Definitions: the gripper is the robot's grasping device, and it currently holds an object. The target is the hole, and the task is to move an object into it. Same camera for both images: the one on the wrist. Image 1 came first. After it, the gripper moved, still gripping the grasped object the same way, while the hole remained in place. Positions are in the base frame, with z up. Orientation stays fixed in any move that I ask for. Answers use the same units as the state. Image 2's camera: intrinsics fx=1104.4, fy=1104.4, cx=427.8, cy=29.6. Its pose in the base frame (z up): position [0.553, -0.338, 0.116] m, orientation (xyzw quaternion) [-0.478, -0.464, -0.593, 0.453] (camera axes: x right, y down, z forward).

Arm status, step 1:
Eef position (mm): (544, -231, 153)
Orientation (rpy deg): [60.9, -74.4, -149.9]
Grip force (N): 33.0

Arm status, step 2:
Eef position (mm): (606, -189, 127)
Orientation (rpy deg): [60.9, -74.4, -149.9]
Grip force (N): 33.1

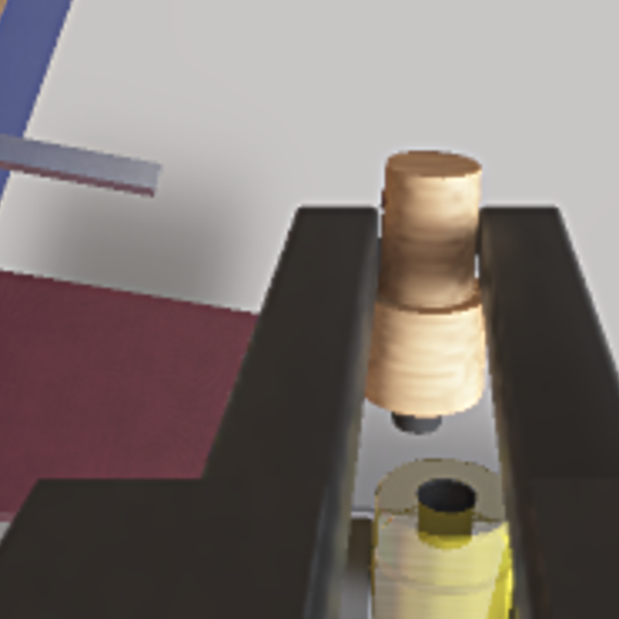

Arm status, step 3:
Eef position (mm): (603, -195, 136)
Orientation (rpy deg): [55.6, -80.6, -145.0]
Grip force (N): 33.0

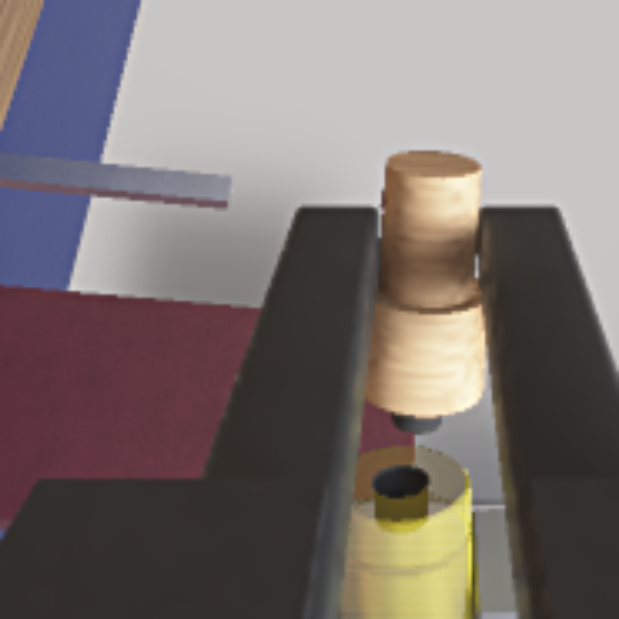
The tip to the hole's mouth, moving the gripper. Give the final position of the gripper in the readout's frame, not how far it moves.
(615, -191, 136)
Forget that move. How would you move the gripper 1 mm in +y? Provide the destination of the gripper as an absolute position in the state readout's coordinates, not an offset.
(603, -194, 136)
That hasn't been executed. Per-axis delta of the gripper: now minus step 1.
(59, 36, -17)
